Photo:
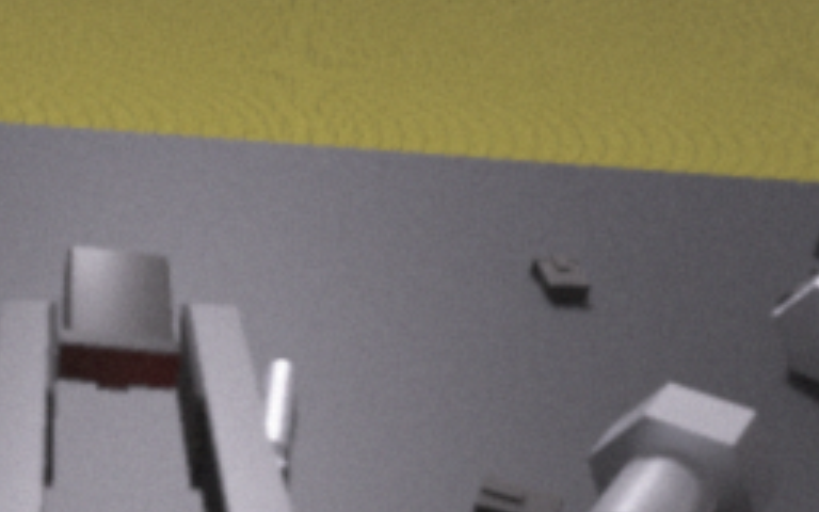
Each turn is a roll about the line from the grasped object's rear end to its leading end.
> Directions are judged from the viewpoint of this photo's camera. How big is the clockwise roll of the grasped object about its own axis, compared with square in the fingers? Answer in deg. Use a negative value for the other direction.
6
